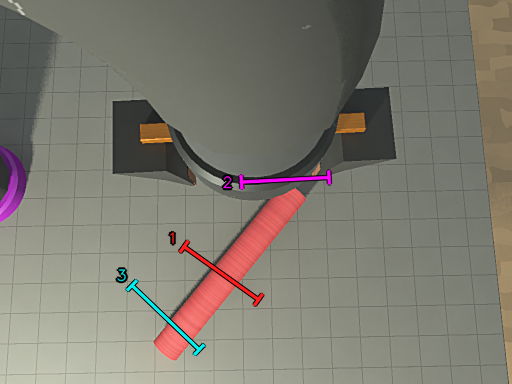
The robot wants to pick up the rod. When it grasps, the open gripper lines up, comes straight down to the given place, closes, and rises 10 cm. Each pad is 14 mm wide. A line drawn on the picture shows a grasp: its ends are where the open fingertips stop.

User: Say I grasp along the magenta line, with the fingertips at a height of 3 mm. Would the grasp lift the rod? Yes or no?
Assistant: No

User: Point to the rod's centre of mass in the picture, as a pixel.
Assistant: [231, 268]
